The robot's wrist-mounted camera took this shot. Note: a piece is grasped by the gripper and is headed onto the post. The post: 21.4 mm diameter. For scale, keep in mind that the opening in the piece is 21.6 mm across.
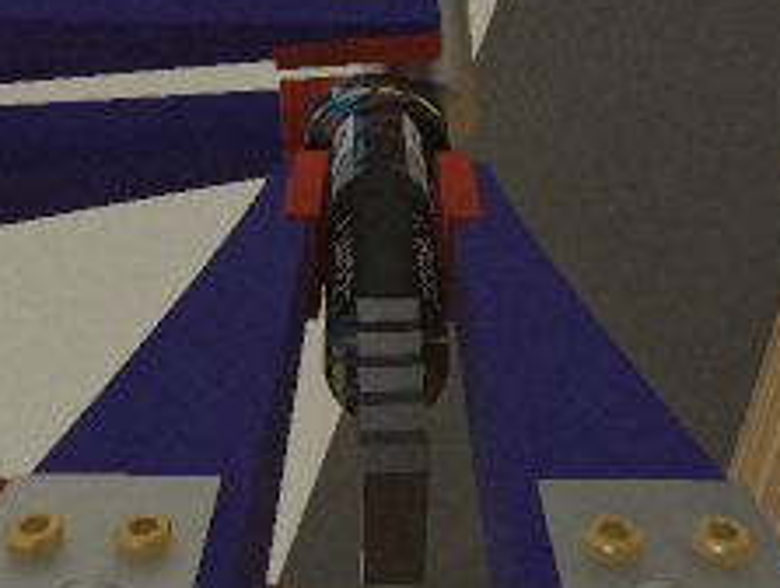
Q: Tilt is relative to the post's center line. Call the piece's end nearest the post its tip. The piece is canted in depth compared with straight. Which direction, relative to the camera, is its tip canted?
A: Away from the camera

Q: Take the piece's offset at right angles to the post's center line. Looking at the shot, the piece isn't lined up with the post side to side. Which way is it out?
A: Left

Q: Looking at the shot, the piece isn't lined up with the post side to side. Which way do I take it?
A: Right

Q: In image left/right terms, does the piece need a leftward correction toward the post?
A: No

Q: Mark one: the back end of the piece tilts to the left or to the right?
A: right
